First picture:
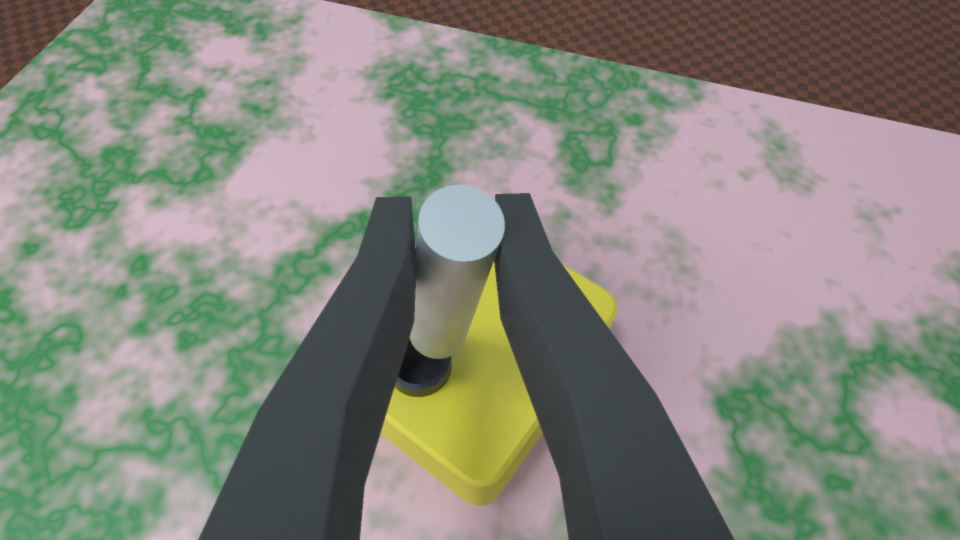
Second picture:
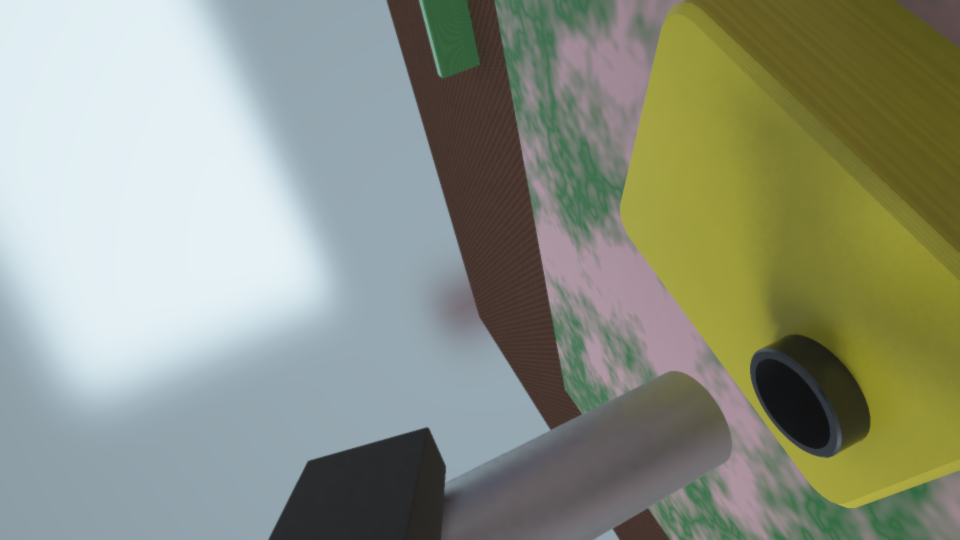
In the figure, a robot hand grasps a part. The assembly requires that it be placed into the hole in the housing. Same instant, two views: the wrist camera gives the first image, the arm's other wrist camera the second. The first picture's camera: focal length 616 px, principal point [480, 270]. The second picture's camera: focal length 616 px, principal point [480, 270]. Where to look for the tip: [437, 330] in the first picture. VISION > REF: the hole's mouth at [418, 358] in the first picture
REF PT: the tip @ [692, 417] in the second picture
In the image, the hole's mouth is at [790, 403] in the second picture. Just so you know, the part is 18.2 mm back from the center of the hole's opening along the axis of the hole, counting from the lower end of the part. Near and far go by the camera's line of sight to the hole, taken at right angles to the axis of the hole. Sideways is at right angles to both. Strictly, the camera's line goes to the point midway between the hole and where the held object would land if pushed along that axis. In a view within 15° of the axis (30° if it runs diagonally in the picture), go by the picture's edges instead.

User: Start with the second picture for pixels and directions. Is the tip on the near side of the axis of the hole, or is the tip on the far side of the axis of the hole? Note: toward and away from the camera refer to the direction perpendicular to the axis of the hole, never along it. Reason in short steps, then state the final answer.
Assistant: The second picture: tip at [692, 417], hole at [790, 403]
The first picture: tip at [437, 330], hole at [418, 358]
Let g be the gap along the axis, d the offset away from the second picture's camera, and s the offset downward in the second picture
s ≈ -5.1 mm
In the second picture it looks 13.9 mm out along the axis: 0.88 g + 0.47 d + 0.01 s = 13.9
In the first picture it looks 6.7 mm across the axis (right is positive): -0.57 d - 0.82 s = 6.7
Solving: g = 18.2 mm, d = -4.4 mm
=> near side

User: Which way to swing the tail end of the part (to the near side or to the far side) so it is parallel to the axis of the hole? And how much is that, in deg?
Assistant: 10° to the far side
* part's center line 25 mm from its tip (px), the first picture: [444, 298]
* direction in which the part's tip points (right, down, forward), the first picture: [-0.13, 0.41, 0.90]
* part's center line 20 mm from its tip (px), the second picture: [593, 471]
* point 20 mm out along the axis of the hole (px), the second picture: [692, 455]
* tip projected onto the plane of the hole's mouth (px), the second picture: [783, 370]
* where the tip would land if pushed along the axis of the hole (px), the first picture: [440, 356]
